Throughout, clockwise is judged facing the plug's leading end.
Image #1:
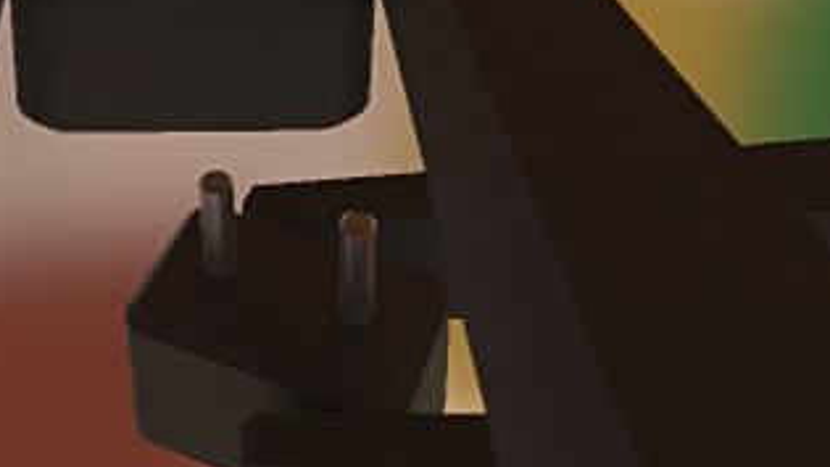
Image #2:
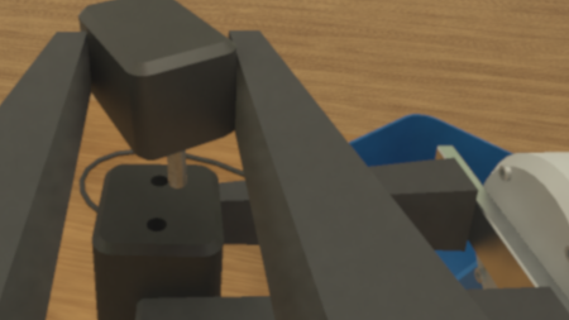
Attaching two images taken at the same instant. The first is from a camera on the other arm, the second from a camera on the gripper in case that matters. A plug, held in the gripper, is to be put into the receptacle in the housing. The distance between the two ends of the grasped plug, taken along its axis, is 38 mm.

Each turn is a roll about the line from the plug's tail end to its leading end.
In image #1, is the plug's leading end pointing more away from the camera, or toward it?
Toward

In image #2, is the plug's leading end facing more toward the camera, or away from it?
Away

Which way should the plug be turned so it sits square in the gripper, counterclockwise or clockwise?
Counterclockwise
